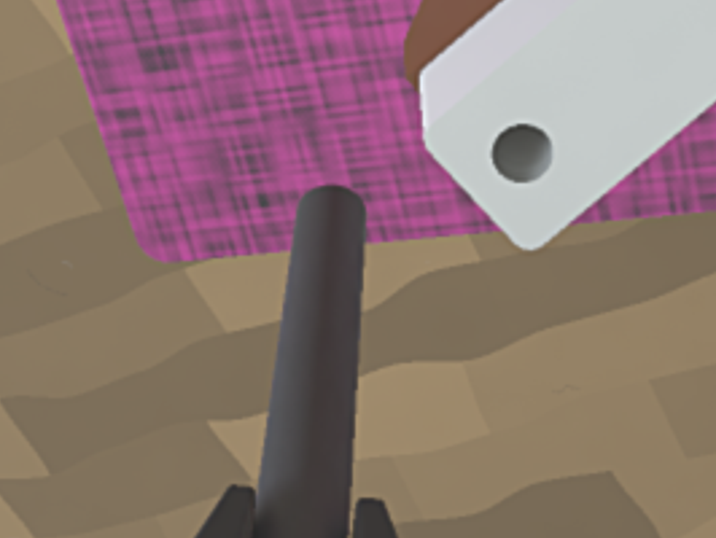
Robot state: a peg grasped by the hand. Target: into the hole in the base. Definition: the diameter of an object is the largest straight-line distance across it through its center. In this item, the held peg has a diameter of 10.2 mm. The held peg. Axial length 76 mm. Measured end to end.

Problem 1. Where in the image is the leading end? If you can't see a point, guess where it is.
(331, 211)
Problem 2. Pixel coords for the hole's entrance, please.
(522, 153)
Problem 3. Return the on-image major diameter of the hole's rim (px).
62
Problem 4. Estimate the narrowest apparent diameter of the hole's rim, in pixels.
59
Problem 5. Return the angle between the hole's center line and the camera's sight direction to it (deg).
21
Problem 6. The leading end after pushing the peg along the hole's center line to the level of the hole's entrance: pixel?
(341, 131)
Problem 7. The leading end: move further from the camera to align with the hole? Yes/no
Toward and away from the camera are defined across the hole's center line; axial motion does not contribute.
Yes
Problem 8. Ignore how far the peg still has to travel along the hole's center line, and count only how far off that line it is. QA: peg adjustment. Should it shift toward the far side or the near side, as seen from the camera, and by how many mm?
Far side, 7.3 mm
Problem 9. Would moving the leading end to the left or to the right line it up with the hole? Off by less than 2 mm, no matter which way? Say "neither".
Right
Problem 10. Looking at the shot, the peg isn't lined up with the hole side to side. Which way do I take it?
Right
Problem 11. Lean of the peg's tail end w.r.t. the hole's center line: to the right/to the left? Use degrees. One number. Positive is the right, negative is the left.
-2
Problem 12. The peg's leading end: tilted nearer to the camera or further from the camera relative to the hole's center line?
Nearer
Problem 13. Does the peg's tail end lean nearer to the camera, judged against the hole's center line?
No
